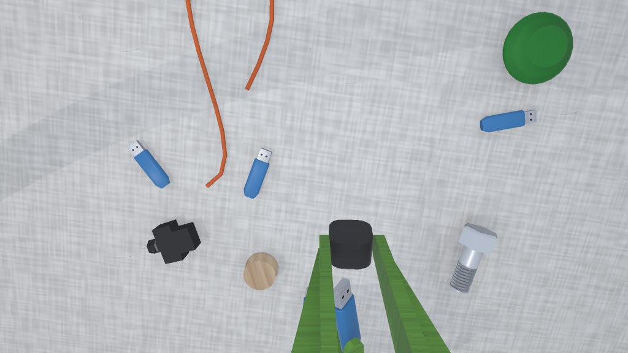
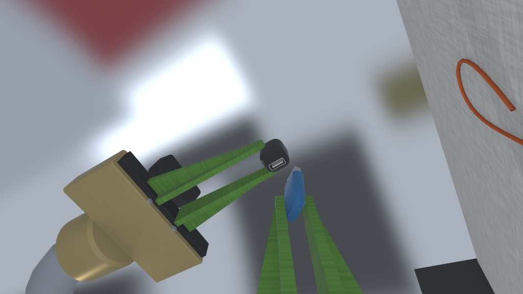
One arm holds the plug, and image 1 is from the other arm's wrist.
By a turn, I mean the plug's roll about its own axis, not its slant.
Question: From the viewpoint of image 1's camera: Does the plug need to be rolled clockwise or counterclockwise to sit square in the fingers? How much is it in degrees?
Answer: Clockwise, 25 degrees

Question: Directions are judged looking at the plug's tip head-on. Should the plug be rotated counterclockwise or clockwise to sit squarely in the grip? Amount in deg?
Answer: Clockwise, 25 degrees

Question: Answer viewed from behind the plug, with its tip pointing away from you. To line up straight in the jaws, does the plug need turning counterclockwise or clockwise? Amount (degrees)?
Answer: Counterclockwise, 25 degrees

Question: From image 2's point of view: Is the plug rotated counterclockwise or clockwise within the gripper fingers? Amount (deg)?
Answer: Clockwise, 25 degrees
